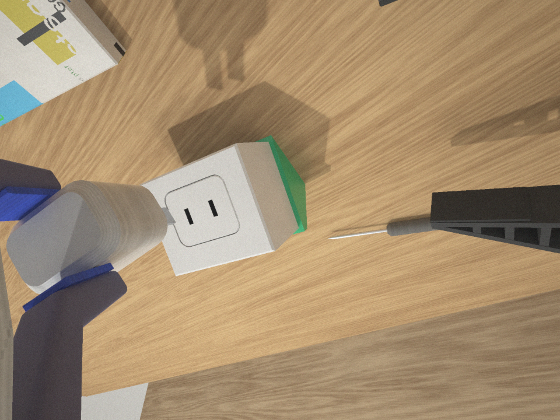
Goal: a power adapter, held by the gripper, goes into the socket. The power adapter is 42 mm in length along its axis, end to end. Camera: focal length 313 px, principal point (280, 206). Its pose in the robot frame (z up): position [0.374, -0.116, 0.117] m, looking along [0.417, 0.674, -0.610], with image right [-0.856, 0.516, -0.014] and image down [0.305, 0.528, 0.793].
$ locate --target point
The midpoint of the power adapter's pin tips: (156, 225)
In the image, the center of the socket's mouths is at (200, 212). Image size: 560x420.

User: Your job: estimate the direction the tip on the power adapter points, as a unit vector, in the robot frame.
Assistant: [0.28, 0.74, -0.62]

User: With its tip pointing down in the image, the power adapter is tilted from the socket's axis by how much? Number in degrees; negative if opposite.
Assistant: 7.0

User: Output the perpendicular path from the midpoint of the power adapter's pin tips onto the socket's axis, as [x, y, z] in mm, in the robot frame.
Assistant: [-4.0, 1.2, 0.9]

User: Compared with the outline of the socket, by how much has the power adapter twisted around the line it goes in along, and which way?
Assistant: Anticlockwise, 15.4°.

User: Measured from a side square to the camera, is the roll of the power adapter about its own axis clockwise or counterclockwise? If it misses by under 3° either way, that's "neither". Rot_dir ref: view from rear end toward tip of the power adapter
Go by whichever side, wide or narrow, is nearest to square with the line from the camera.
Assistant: Counterclockwise

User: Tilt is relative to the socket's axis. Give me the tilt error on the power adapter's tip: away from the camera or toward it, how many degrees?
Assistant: Away from the camera, 13.9°

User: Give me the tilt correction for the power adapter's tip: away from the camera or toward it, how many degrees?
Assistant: Toward the camera, 13.9°

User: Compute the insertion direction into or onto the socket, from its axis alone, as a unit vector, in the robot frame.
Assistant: [0.04, 0.68, -0.73]

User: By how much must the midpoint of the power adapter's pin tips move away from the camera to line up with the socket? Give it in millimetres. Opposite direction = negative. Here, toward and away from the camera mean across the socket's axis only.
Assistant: -4.0
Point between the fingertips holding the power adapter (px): (71, 240)
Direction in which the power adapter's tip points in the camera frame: [0.15, -0.02, 0.99]
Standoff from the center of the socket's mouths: 21.4 mm
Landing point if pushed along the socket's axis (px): (191, 212)
